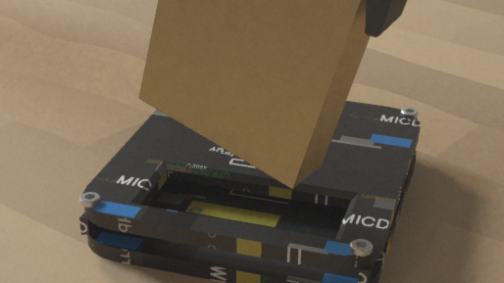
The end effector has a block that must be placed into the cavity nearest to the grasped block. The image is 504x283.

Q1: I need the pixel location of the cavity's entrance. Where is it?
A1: [246, 197]
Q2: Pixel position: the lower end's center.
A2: [229, 133]
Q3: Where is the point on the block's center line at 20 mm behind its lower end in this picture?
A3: [245, 78]
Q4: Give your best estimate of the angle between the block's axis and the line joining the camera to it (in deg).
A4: 58
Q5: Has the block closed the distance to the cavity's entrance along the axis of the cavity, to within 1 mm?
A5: No
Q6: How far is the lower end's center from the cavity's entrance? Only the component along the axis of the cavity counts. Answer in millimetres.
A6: 23.8 mm
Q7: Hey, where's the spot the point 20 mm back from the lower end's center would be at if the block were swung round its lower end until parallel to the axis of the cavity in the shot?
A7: [229, 72]
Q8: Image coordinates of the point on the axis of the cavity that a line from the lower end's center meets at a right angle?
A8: [247, 132]
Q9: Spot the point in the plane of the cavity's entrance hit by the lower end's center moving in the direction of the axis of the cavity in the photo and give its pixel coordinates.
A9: [229, 199]
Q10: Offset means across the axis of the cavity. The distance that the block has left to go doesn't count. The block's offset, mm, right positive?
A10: -5.6 mm
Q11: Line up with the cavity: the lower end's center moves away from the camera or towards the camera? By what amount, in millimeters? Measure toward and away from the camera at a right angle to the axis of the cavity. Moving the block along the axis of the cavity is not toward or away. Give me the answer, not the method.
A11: 1.1 mm away
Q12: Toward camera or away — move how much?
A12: 1.1 mm away from the camera.
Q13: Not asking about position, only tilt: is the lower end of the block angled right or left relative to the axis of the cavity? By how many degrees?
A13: 13 deg left
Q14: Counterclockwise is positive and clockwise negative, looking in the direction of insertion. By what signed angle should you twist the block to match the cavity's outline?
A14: +15°
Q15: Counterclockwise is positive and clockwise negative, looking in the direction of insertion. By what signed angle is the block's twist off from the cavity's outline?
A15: -15°
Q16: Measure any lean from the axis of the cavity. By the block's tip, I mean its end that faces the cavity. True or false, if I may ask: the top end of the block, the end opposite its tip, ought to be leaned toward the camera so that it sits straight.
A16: False
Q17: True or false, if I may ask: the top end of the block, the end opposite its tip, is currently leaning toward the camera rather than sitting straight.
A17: True
